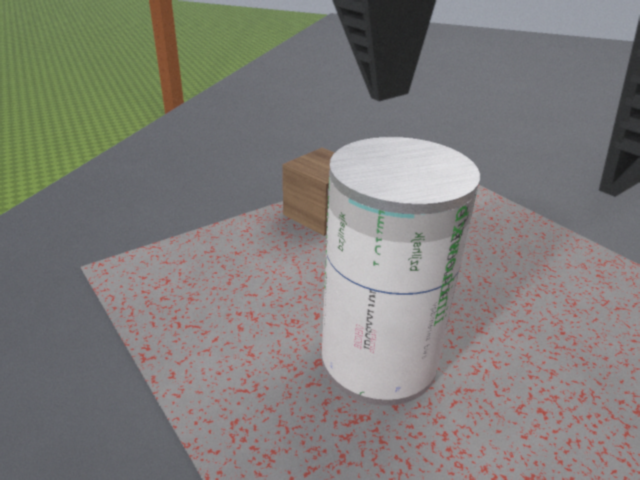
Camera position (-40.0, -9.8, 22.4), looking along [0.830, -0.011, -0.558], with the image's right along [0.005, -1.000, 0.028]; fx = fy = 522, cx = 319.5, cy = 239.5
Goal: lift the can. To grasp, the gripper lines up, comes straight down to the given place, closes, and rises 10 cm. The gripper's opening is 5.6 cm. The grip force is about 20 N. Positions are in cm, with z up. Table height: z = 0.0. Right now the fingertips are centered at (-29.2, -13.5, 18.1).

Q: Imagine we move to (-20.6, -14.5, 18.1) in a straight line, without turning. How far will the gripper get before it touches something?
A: All the way
